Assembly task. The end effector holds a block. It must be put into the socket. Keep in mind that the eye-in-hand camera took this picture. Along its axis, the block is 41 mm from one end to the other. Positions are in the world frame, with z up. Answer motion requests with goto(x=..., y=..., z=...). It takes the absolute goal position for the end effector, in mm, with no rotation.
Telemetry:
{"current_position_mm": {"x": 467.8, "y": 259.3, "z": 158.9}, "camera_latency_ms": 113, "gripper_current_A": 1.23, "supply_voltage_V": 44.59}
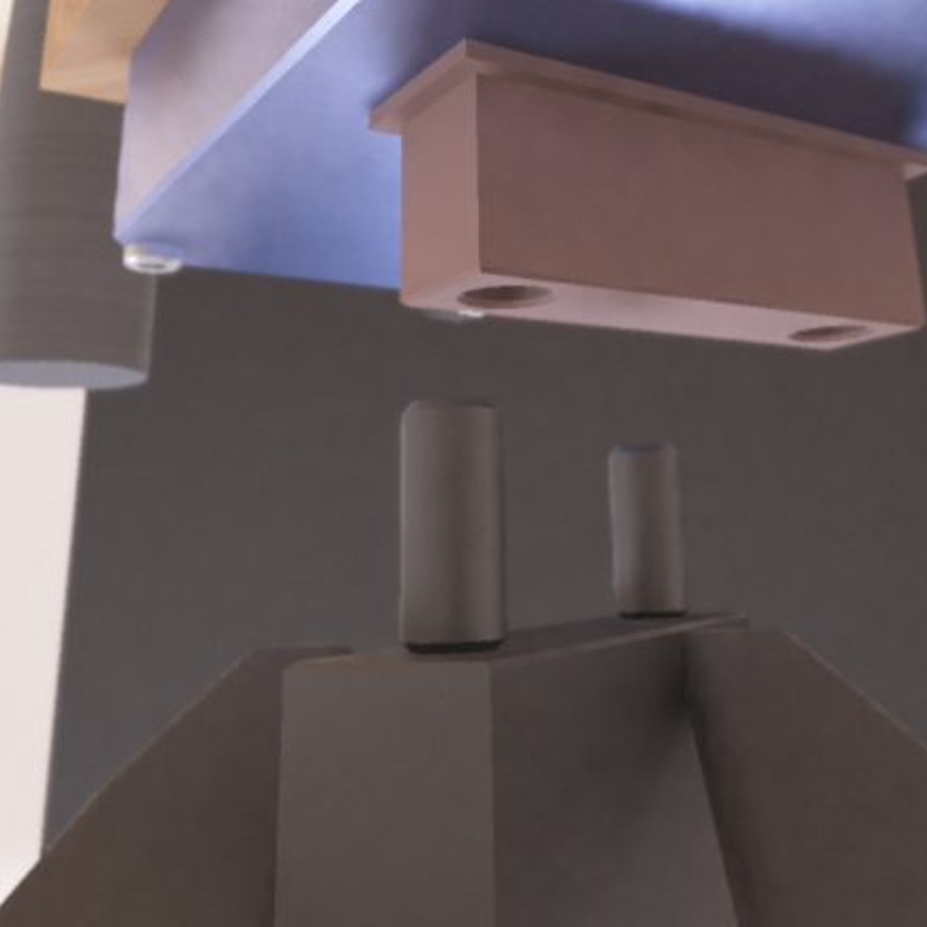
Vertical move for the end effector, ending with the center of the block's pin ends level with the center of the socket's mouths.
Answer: goto(x=467.8, y=259.3, z=149.2)

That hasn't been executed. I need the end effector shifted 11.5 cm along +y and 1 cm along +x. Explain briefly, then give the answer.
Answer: Now at {"x": 467.8, "y": 259.3, "z": 158.9}
Move by {"x": 10.0, "y": 115.0, "z": 0.0}
x: 467.8 + 10.0 = 477.8
y: 259.3 + 115.0 = 374.3
z: 158.9 + 0.0 = 158.9
=> goto(x=477.8, y=374.3, z=158.9)
